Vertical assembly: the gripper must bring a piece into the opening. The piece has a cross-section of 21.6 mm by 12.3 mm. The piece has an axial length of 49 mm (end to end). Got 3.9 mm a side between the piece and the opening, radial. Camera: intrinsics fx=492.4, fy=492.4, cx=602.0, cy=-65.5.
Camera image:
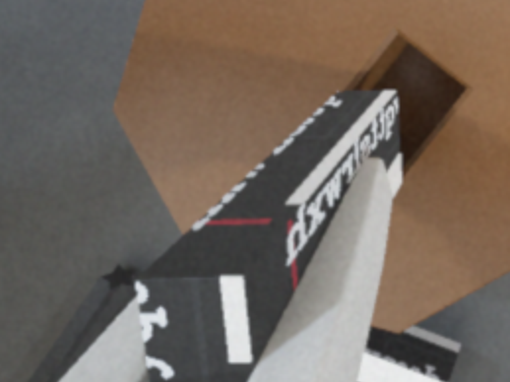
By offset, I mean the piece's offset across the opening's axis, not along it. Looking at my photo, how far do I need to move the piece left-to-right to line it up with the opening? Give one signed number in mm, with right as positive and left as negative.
+2.8 mm
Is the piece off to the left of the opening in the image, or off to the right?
It's off to the left.
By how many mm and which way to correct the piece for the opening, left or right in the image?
2.8 mm right
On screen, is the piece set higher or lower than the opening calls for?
lower
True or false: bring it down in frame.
False
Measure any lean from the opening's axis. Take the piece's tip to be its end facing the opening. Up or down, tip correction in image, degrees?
Down 8°
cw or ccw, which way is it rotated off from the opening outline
ccw
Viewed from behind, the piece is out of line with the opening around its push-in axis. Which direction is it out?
Counterclockwise
